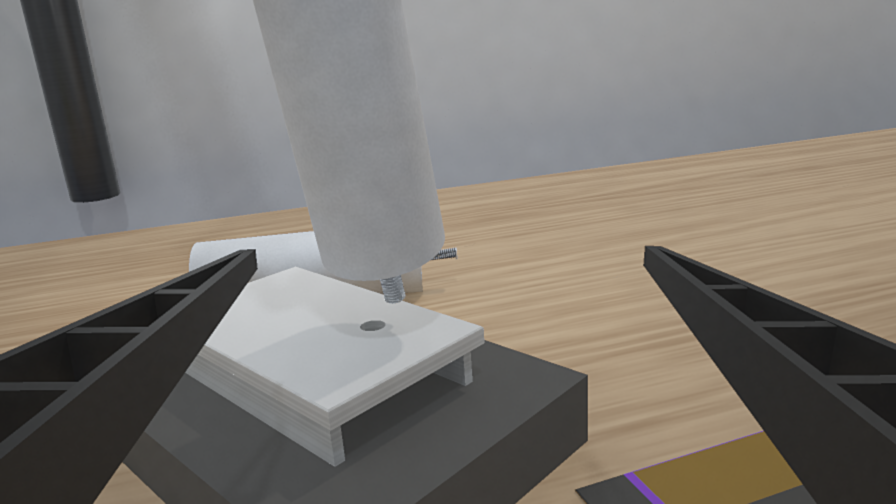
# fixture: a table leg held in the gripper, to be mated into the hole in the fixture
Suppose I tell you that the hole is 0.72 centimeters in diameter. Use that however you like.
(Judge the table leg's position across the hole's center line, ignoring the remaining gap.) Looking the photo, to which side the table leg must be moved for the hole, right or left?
Left
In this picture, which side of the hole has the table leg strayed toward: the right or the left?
It has strayed toward the right.
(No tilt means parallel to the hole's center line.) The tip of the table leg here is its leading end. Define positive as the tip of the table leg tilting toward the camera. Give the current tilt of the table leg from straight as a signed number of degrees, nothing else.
-12
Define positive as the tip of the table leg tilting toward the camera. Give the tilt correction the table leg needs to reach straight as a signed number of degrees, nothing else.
12
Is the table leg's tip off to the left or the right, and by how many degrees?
The right, 6°
